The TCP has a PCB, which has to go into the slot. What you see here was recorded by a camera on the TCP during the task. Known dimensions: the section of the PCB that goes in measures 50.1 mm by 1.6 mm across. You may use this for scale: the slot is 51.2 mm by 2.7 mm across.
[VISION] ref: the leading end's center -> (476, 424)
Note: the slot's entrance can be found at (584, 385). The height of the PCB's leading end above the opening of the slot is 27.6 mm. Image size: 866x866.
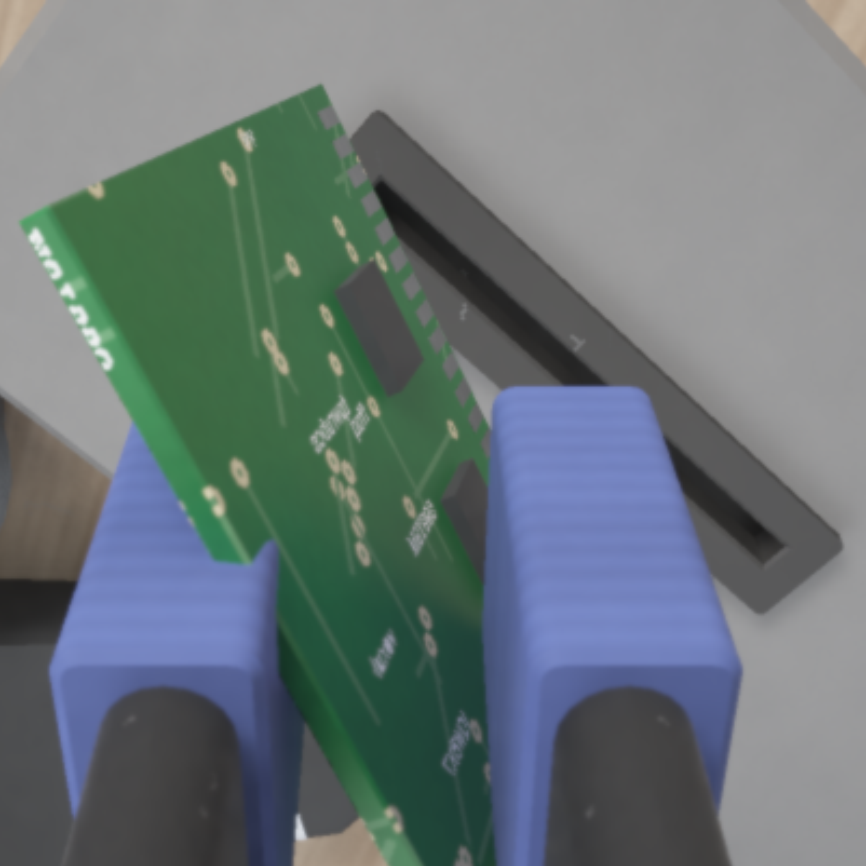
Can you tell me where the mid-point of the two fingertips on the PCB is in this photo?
(394, 547)
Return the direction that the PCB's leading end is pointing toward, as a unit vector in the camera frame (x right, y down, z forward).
[0.22, -0.44, 0.87]
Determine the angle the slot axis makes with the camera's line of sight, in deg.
22
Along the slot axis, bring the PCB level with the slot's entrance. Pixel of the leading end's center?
(479, 299)
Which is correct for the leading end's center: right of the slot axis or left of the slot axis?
left
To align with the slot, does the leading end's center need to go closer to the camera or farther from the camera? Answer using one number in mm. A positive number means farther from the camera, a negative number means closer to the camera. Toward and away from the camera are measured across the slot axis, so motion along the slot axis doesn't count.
8.9
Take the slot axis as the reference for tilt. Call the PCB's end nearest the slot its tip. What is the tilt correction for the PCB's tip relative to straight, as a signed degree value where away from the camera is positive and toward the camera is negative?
-5°
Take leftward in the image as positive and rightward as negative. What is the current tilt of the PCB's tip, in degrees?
-9°
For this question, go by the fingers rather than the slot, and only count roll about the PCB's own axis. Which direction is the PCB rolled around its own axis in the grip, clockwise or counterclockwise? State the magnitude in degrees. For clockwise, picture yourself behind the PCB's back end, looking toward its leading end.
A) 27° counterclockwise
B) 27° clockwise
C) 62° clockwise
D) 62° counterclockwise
A
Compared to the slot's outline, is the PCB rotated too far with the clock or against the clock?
with
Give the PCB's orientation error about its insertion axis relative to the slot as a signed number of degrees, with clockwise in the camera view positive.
21°
